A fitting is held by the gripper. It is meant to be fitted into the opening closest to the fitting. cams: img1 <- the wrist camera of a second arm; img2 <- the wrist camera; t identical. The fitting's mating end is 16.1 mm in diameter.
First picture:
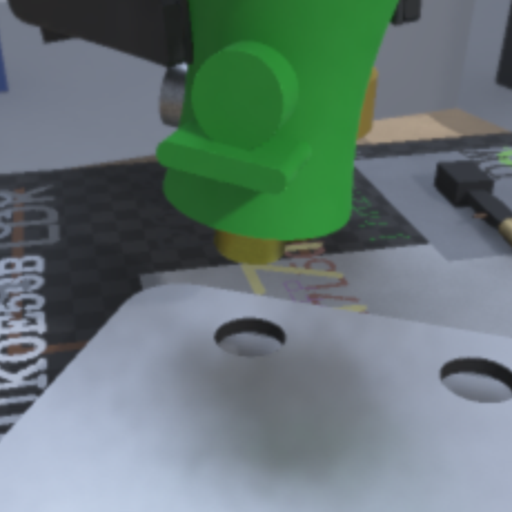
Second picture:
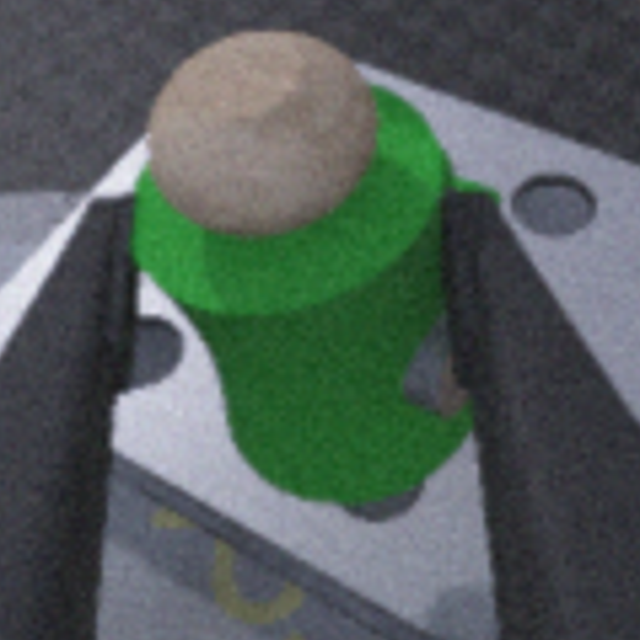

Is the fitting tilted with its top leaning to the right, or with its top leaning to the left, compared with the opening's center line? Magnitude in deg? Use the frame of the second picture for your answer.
left, 6.8 deg
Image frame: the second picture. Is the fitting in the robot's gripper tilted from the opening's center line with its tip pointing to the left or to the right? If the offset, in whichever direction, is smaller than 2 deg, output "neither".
right
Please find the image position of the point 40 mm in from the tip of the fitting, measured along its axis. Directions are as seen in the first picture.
(279, 62)
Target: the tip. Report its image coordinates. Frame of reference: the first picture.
(249, 247)
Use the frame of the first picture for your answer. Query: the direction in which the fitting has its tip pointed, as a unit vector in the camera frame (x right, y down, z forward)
[-0.12, 0.79, 0.61]
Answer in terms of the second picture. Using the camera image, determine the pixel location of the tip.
(368, 427)
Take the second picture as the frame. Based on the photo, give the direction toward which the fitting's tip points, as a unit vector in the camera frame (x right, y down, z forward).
[0.24, 0.66, 0.72]
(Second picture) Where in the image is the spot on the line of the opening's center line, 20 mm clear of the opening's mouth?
(369, 421)
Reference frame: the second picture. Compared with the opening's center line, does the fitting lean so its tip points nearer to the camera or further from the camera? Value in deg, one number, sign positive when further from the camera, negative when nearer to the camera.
-3.7
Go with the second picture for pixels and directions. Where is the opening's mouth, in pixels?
(376, 476)
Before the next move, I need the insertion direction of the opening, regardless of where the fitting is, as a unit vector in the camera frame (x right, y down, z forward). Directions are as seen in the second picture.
[0.12, 0.63, 0.77]
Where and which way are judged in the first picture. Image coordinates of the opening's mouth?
(250, 336)
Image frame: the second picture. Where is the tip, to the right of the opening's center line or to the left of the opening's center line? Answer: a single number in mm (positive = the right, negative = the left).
-0.3
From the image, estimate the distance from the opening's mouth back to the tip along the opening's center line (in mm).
22.1 mm
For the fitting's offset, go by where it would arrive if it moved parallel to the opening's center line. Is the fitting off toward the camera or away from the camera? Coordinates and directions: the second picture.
toward the camera
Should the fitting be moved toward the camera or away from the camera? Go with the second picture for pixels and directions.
away from the camera
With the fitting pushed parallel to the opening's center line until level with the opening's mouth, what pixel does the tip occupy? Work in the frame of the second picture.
(376, 488)
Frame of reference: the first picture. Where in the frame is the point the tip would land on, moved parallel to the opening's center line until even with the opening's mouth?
(247, 331)
